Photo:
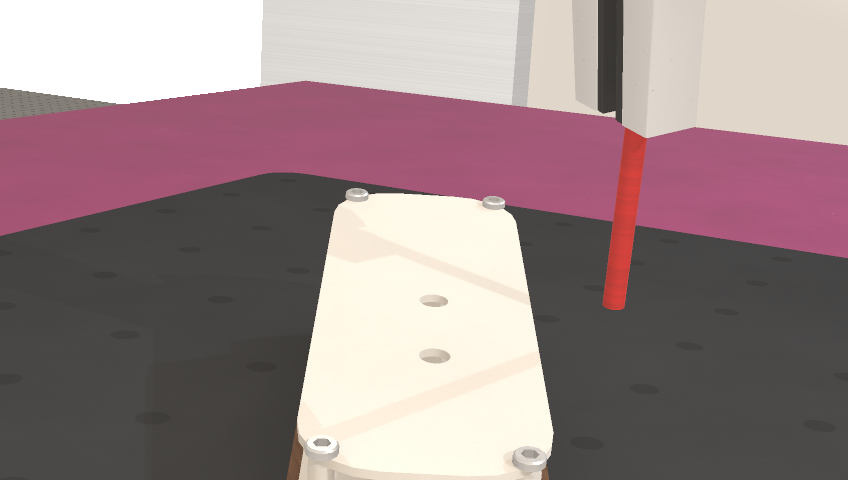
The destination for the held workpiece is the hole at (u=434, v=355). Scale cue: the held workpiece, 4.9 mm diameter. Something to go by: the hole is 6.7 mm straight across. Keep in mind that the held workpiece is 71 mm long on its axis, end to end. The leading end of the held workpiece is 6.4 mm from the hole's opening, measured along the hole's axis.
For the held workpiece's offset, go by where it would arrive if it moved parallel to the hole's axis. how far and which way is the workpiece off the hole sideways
37.3 mm right
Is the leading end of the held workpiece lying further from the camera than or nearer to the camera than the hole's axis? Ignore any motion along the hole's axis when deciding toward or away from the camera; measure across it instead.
Further
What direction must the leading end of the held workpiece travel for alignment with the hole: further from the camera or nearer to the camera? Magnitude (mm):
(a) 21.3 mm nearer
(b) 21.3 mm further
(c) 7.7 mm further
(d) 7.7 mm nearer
a
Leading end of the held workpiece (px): (613, 305)
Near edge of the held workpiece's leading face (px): (613, 309)
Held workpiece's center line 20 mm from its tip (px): (624, 221)
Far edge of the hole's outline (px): (436, 348)
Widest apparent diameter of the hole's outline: 32 px
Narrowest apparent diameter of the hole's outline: 15 px
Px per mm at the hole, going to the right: 4.7
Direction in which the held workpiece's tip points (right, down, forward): [-0.06, 0.92, 0.38]
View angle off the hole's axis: 62 degrees
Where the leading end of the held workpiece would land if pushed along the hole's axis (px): (610, 330)
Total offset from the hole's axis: 42.9 mm
